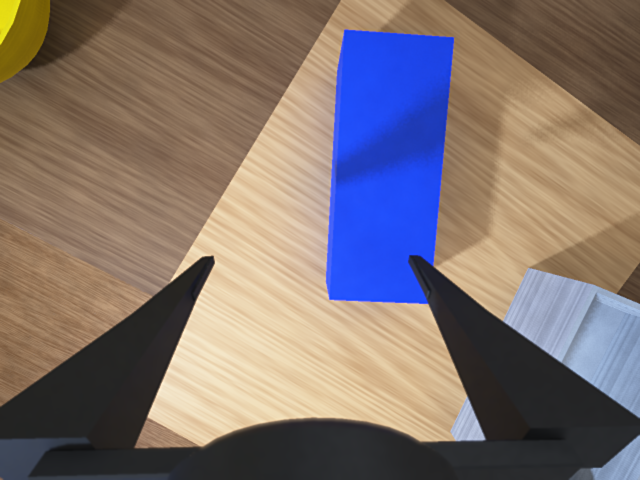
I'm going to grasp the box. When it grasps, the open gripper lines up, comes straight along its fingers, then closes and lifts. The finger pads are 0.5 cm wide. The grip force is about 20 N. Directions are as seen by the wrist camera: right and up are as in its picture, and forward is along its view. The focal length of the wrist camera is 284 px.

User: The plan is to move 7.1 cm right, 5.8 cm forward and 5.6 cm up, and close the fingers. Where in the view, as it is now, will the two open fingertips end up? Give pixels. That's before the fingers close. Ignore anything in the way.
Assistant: (340, 177) and (479, 177)

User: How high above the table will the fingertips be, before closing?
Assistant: 3.2 cm

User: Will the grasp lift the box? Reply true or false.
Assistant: false

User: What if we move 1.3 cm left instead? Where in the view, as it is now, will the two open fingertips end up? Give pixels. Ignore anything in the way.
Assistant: (189, 259) and (383, 258)

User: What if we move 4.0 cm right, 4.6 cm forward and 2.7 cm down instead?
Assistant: (296, 293) and (444, 292)
